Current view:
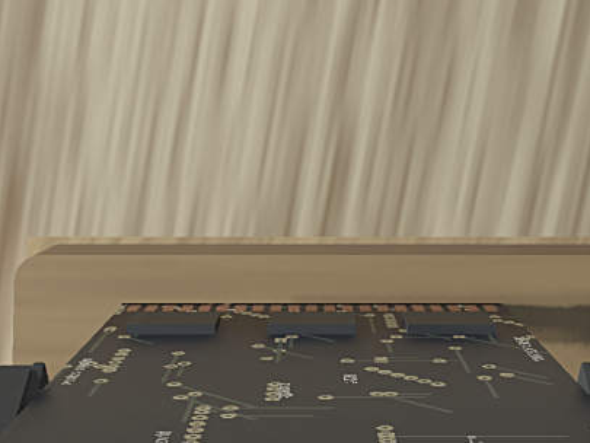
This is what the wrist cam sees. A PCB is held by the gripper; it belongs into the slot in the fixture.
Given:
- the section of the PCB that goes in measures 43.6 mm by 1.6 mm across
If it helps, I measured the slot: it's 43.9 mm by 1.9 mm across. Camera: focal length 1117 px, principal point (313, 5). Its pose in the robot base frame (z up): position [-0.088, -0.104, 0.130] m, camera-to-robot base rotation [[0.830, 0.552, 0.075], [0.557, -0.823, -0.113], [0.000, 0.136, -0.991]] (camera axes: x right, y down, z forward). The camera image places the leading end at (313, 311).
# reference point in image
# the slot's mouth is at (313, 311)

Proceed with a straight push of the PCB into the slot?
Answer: Yes. It's lined up and straight, so guide it straight in.

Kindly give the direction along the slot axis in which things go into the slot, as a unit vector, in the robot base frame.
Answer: [0.12, -0.18, -0.98]

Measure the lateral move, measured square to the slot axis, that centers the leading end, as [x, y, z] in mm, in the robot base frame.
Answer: [0.0, 0.0, 0.0]

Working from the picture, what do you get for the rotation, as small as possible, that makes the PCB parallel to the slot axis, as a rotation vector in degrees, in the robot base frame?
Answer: [0, 0, 0]
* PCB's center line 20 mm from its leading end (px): (313, 350)
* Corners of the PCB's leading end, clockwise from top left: (125, 304), (501, 304), (501, 318), (124, 318)
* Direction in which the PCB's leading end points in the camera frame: [0.00, 0.09, 1.00]

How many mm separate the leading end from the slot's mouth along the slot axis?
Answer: Unclear from nearly end-on: probably 0 to 10 mm. A look from the side would help.
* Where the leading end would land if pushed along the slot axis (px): (313, 311)
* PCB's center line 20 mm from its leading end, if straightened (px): (313, 350)
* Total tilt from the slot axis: 0 degrees
